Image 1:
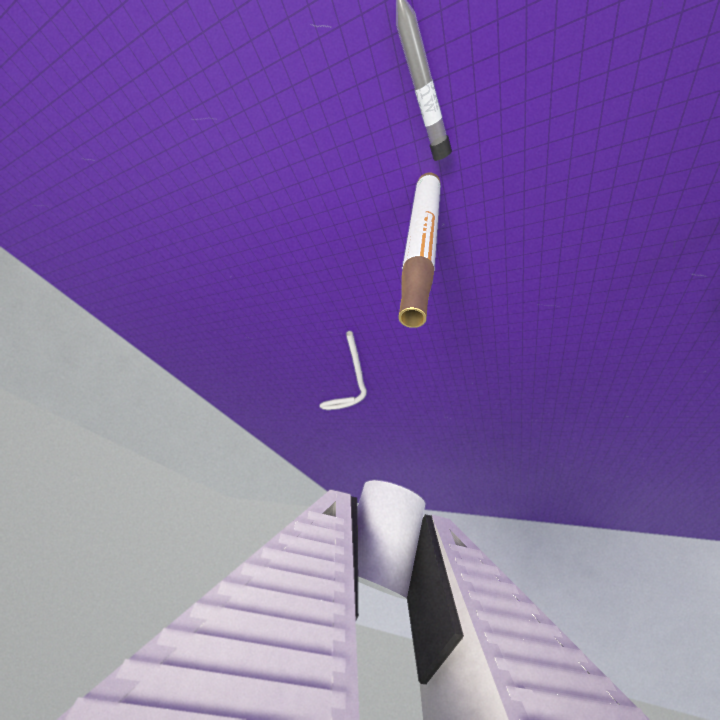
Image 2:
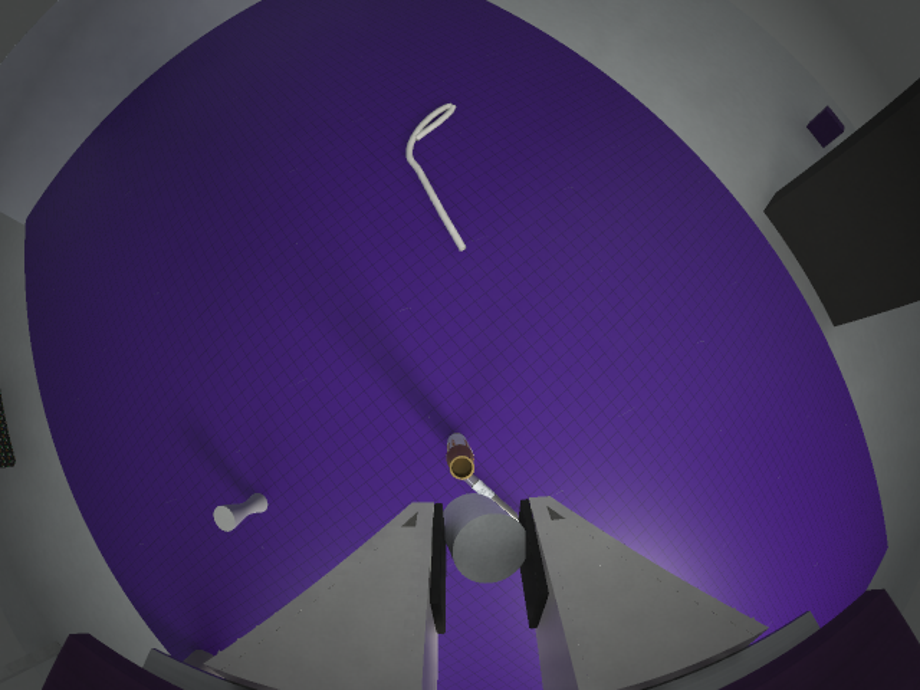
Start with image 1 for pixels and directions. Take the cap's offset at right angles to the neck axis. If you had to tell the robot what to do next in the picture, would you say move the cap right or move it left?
I'd say move it left.

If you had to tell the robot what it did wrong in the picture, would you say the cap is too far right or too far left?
I'd say it's too far right.

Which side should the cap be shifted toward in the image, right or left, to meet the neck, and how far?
Left, 0.9 mm

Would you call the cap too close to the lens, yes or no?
Yes

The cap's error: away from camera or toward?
Toward the camera.

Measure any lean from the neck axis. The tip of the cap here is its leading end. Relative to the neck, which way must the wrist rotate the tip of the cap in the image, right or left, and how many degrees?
Left, 8 degrees
